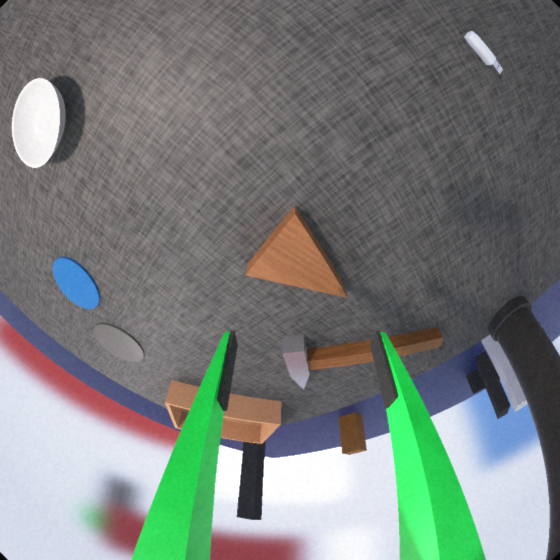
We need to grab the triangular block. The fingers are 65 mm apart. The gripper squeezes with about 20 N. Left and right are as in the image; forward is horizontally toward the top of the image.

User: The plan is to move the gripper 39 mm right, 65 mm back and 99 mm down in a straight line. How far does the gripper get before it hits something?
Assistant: All the way
